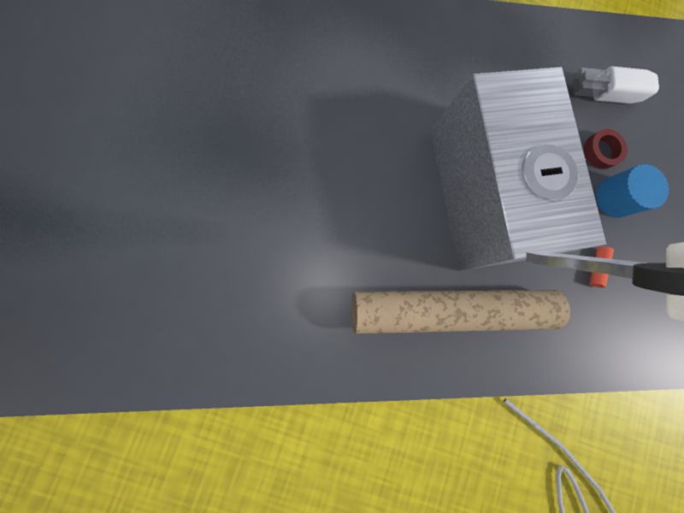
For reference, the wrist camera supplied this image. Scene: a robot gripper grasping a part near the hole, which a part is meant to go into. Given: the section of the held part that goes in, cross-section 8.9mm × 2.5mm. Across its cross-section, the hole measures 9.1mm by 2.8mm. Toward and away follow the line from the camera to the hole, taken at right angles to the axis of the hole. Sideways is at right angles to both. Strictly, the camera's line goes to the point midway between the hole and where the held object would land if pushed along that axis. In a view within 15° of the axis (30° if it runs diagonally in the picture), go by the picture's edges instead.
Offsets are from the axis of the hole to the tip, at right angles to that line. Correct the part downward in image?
No

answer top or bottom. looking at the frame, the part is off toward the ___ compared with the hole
bottom

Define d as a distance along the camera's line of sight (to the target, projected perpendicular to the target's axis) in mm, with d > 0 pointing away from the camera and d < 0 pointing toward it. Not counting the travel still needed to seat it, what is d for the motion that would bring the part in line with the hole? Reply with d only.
41.4

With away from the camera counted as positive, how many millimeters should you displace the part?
41.4 mm

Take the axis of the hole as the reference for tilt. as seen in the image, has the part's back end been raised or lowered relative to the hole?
it's been lowered.

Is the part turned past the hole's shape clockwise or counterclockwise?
clockwise
